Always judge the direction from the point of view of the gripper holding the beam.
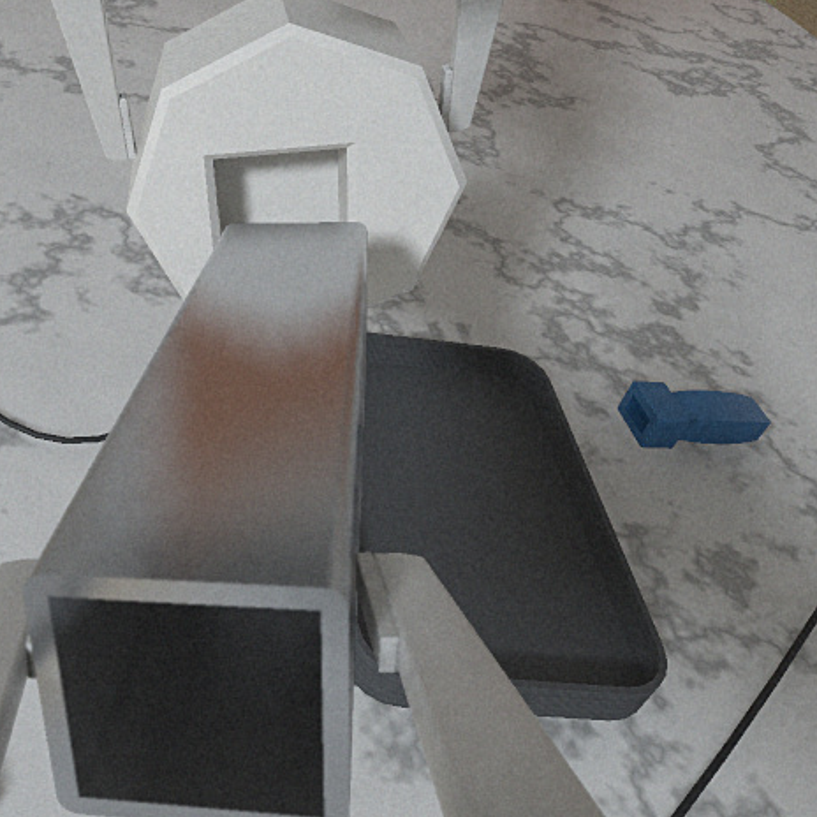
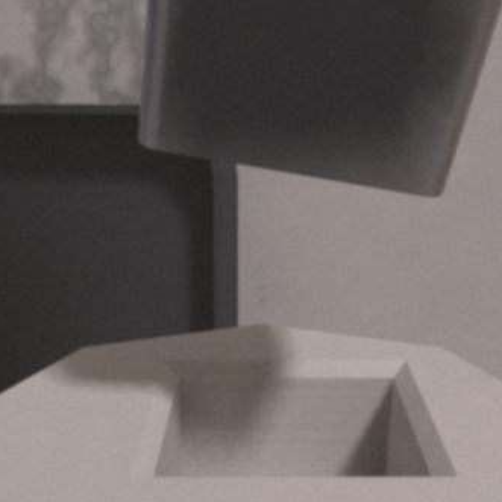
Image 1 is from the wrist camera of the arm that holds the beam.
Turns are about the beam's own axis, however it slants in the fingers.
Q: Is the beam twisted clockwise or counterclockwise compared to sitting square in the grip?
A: Counterclockwise
